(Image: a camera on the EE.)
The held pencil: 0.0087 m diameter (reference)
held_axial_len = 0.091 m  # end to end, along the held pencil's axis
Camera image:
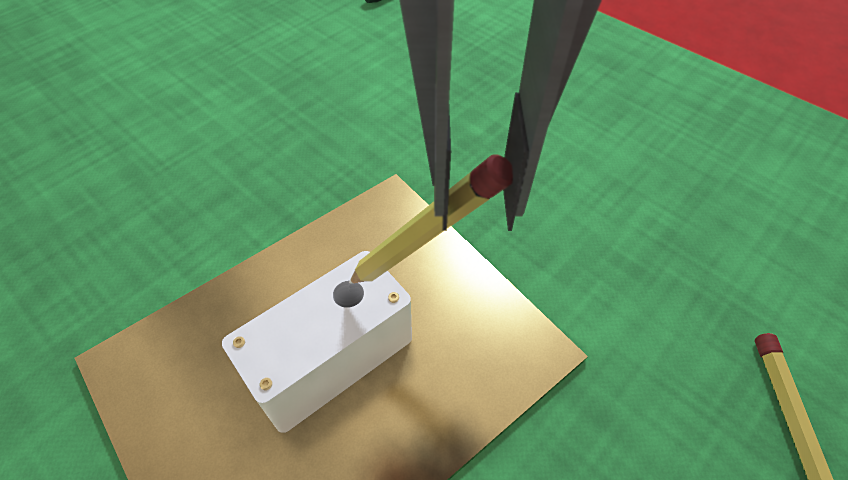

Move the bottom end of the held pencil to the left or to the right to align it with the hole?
Left
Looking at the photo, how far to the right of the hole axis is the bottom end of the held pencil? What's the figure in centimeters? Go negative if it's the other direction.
0.15
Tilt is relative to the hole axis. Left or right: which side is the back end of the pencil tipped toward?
Right
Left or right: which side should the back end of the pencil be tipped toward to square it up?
Left
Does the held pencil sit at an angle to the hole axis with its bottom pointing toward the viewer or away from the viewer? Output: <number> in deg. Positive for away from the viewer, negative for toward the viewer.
19
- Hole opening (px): x=348, y=293
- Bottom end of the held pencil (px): x=350, y=282
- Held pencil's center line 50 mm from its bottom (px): x=418, y=231
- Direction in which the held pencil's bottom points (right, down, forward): [-0.52, 0.37, 0.77]
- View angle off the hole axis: 32 degrees
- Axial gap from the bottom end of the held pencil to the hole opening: 0.63 cm
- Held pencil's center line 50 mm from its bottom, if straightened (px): x=331, y=194
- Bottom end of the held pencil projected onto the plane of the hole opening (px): x=351, y=291
